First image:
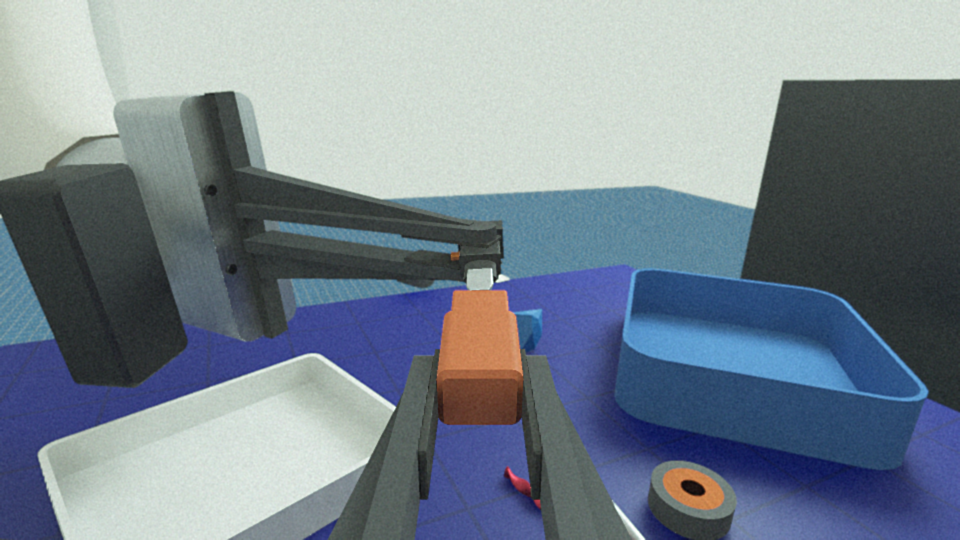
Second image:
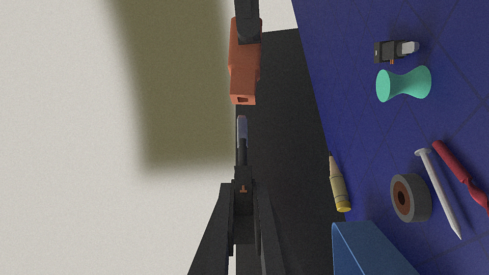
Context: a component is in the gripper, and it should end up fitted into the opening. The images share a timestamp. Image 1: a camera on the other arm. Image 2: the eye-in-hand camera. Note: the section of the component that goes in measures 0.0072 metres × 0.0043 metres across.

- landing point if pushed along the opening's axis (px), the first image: [479, 308]
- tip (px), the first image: [479, 294]
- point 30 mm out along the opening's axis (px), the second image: [238, 169]
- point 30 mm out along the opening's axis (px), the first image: [480, 258]
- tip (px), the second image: [242, 116]
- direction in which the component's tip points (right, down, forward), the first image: [-0.01, 0.37, -0.93]

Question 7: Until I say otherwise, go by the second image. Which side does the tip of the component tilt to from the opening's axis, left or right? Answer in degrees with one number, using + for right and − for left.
-4

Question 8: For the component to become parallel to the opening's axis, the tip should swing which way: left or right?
right
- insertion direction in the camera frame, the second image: [0.06, -0.98, 0.17]
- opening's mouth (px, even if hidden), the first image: [480, 308]

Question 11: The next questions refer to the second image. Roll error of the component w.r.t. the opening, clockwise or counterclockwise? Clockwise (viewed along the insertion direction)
clockwise
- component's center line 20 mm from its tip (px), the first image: [480, 267]
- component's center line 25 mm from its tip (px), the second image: [243, 175]
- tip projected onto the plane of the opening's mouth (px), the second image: [243, 99]
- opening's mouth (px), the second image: [243, 99]
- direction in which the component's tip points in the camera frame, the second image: [-0.02, -0.98, 0.17]
